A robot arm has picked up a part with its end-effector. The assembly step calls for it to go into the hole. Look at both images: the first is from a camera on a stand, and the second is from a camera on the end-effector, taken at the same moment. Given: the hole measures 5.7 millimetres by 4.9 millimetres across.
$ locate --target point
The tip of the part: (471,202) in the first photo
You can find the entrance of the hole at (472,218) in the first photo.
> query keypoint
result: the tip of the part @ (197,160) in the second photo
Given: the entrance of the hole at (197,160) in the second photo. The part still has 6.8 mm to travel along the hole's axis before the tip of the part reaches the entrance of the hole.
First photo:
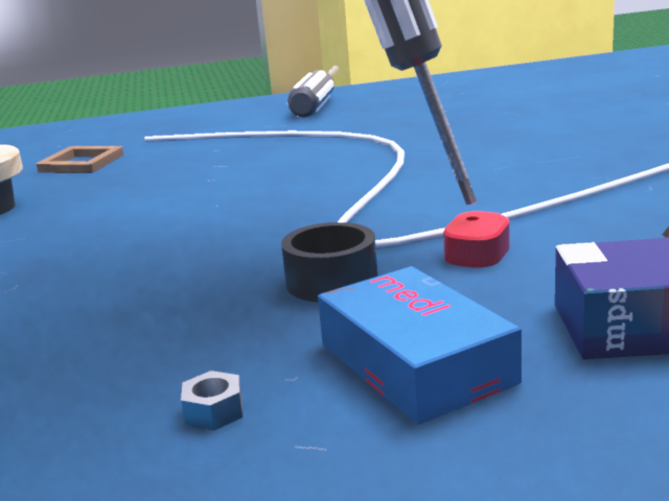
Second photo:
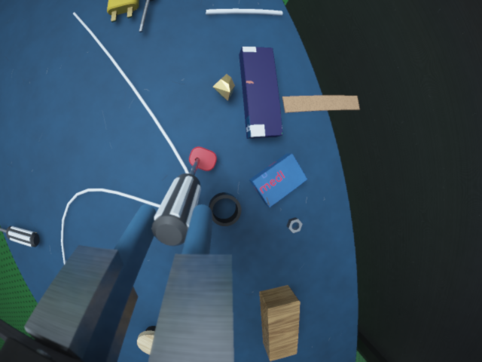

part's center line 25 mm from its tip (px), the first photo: (449,143)
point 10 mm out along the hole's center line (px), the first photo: (471,194)
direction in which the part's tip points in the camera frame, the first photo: [0.38, 0.90, 0.22]
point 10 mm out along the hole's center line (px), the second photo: (197,160)
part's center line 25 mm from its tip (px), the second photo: (194,169)
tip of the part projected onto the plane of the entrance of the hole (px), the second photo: (197,160)
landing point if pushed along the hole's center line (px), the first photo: (471,219)

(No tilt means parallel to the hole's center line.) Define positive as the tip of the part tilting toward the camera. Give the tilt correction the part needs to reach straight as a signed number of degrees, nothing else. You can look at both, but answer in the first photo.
-6

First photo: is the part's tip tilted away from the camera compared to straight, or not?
no

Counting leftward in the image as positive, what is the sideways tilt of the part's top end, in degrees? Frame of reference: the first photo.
19°

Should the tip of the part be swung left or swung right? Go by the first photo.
It should be swung left.

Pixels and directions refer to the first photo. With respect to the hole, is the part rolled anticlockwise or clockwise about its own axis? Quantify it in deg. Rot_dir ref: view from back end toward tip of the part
Can't tell exactly from this view: somewhere between 15° anticlockwise and 53° anticlockwise. I'd look again from closer, or from another side.

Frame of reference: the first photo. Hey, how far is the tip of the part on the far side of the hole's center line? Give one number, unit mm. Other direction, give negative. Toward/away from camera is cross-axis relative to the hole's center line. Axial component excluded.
-0.6

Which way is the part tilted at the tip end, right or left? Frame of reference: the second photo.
Right

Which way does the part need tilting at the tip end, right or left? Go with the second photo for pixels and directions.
Left
